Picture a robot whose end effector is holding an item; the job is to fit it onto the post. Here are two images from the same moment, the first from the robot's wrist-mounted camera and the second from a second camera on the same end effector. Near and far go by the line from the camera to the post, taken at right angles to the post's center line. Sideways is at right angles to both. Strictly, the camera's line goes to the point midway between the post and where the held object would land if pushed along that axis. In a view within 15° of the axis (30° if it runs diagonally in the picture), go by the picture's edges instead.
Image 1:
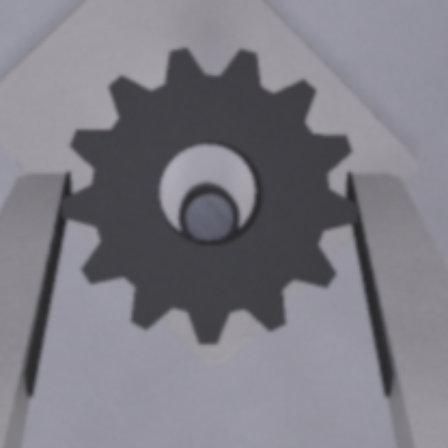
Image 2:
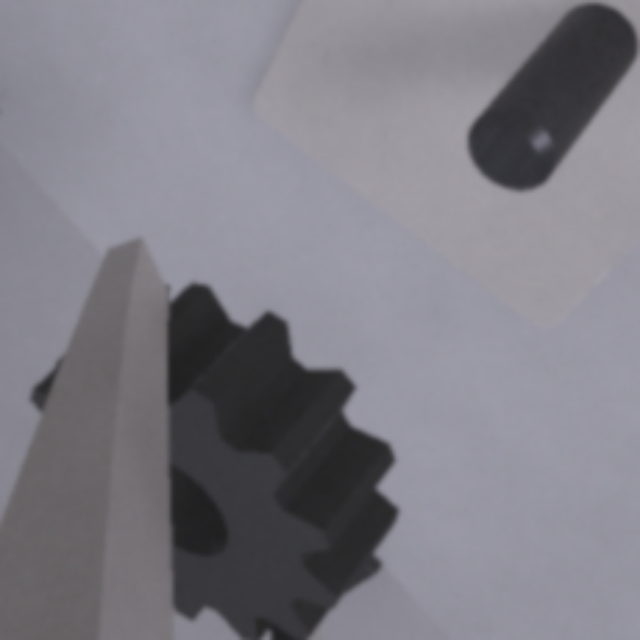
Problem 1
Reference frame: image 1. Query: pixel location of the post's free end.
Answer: (209, 218)

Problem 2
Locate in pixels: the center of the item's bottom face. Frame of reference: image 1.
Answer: (207, 192)

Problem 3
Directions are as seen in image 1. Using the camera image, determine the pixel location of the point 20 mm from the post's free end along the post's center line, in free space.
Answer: (210, 224)

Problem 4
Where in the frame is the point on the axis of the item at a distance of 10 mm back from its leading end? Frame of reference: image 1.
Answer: (209, 193)

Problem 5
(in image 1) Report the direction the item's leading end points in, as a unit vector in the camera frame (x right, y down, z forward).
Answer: [-0.03, 0.08, 1.00]

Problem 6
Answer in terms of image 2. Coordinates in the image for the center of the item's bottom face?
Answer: (243, 428)

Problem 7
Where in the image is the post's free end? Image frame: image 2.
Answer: (505, 157)

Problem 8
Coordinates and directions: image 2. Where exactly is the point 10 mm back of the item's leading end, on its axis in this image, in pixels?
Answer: (196, 482)

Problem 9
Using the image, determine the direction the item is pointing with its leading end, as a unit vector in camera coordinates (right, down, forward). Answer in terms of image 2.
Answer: [0.56, -0.58, 0.60]

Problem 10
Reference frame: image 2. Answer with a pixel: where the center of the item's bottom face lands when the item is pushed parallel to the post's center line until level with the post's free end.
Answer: (460, 166)

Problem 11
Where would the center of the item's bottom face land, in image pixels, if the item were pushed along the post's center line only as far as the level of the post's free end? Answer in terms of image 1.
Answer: (203, 182)

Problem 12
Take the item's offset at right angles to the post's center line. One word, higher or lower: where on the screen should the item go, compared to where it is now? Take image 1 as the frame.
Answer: lower

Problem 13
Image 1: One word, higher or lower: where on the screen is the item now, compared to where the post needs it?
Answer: higher
